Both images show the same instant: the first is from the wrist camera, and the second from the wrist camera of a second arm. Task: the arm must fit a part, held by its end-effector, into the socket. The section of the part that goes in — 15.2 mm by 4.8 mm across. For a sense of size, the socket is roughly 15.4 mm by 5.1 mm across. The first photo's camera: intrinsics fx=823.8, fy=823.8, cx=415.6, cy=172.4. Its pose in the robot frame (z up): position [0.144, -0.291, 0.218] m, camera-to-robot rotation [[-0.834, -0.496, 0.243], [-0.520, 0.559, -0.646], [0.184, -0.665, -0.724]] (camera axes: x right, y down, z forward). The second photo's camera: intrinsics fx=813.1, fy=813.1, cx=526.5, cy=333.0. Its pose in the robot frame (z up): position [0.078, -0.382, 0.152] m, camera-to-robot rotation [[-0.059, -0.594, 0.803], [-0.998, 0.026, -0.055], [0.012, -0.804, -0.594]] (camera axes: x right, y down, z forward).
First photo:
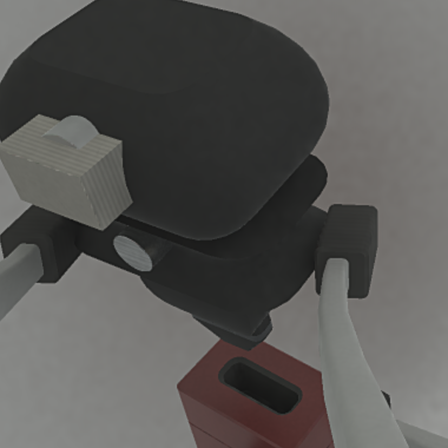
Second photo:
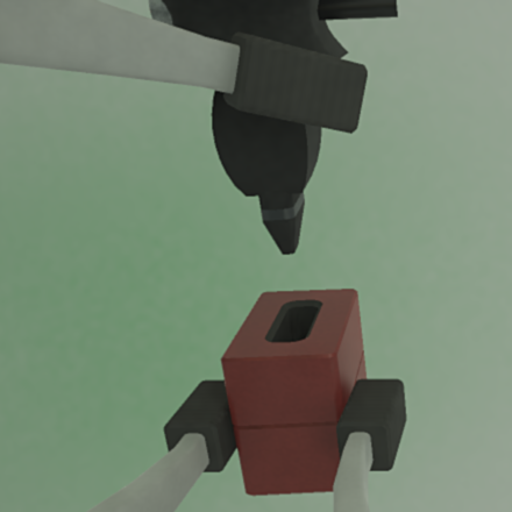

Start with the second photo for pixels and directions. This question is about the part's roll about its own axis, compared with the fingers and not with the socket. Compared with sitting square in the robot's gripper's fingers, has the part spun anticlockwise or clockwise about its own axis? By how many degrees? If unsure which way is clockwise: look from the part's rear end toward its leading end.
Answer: clockwise, 23°

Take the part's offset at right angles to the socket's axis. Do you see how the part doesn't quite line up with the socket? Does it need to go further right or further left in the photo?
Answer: It needs to go further left.

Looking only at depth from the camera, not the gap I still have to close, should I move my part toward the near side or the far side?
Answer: Toward the near side.

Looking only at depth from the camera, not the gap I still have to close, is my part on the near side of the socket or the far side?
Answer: It's on the far side.

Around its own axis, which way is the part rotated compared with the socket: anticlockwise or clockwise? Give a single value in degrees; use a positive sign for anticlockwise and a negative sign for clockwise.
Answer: 4

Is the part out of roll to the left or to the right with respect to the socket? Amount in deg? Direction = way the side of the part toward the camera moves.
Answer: right, 4°

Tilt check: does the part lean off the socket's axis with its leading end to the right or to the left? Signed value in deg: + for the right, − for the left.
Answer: 1

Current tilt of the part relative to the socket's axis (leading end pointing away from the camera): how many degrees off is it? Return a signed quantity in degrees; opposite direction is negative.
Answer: -3
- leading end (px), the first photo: (238,342)
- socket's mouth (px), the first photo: (259,385)
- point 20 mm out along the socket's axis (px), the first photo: (244,316)
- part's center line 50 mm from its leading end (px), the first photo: (167,118)
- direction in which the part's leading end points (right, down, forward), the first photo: [0.05, 0.75, 0.66]
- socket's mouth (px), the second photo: (295,320)
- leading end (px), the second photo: (290,249)
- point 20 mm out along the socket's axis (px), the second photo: (277,196)
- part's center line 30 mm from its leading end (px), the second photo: (260,46)
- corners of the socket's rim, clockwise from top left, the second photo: (288,302), (319,301), (302,339), (268,341)
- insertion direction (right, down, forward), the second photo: [0.01, 0.91, 0.41]
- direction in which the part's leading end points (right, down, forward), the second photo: [0.04, 0.93, 0.37]
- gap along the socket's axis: 10.7 mm
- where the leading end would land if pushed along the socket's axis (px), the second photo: (299,312)
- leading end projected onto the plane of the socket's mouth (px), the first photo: (246,377)

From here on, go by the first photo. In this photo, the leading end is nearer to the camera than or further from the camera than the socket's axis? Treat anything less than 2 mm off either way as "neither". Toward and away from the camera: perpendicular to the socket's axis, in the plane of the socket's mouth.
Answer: further

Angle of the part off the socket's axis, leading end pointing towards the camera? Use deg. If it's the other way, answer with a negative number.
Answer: 1
